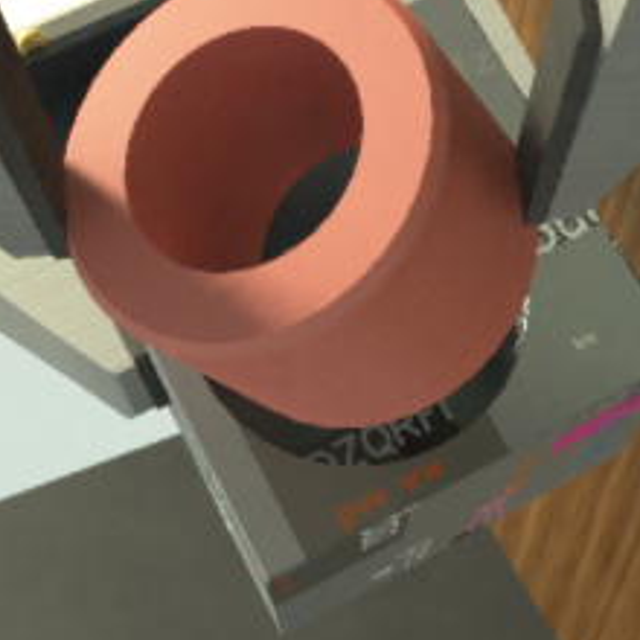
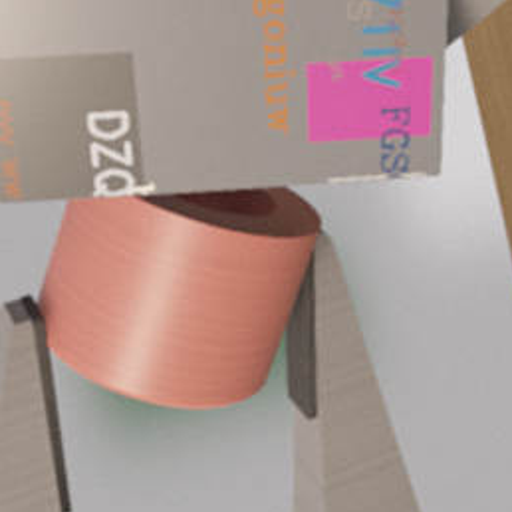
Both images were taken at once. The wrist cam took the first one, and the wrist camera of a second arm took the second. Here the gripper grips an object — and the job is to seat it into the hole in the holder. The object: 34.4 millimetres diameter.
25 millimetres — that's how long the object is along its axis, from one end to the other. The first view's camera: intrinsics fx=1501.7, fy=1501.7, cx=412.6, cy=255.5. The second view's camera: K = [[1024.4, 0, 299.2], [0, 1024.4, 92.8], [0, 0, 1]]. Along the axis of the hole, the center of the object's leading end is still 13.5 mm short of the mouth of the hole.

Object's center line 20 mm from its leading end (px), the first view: [268, 169]
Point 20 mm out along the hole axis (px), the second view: [204, 225]
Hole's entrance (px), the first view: [357, 297]
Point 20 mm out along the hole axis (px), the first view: [358, 223]
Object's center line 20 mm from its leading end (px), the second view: [161, 313]
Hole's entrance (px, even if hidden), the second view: [195, 94]
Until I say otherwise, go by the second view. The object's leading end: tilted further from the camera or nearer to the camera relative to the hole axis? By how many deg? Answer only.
Further, 10°
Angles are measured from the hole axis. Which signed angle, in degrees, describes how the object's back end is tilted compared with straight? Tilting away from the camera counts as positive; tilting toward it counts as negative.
-10°
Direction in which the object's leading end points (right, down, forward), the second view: [0.32, -0.93, -0.17]
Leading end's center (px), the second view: [204, 183]
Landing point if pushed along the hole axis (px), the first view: [361, 296]
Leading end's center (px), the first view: [362, 248]
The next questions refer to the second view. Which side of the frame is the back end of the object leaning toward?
Left
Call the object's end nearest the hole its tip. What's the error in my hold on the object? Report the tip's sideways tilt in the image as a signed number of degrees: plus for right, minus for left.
21°
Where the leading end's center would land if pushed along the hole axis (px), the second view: [199, 93]
